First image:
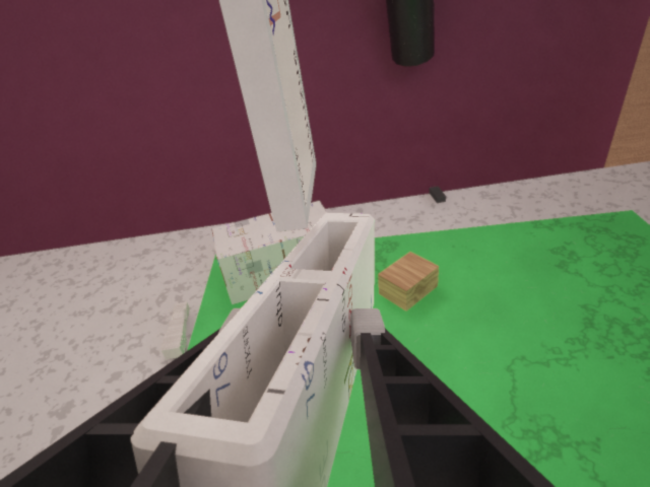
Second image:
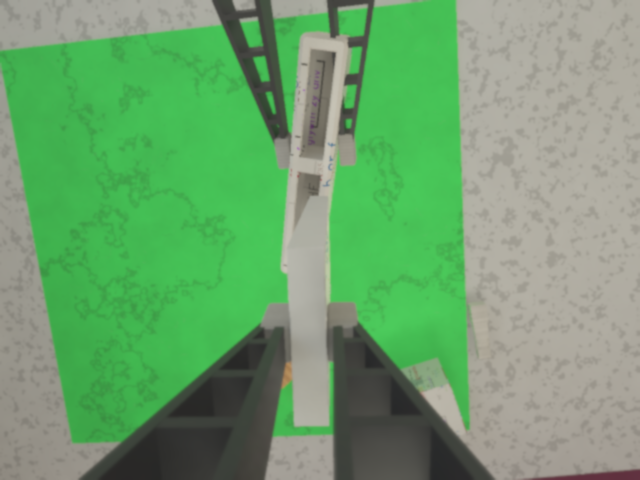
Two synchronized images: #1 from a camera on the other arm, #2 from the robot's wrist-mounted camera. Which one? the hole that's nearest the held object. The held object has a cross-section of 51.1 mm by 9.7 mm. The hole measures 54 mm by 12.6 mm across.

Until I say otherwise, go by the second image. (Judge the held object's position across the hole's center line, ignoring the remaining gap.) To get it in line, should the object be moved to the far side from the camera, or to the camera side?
To the camera side, 3.4 mm.
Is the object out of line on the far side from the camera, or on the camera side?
On the far side from the camera, 3.4 mm.
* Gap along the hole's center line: 15.4 mm
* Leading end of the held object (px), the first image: [299, 193]
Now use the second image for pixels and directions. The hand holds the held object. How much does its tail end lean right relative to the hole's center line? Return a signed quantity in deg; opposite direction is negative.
0.9
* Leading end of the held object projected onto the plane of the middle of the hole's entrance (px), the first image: [301, 234]
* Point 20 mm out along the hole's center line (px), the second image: [299, 233]
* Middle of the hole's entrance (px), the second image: [304, 218]
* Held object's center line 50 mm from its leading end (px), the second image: [317, 267]
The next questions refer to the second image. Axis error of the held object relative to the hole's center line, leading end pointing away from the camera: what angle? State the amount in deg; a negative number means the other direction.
15.8
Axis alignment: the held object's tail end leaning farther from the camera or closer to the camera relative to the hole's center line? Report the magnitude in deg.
Closer, 15.8°
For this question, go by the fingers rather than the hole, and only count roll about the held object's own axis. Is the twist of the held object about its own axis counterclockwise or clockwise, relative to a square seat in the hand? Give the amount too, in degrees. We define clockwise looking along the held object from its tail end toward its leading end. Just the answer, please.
0.0°
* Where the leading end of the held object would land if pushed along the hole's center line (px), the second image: [323, 230]
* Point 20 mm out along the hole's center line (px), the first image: [327, 184]
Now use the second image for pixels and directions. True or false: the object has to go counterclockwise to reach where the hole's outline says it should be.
False.
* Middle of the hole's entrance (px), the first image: [328, 240]
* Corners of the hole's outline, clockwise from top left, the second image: [298, 172], [321, 175], [310, 260], [290, 257]
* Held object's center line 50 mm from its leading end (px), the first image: [268, 42]
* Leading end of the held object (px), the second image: [320, 242]
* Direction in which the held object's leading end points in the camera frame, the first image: [0.15, 0.83, 0.54]
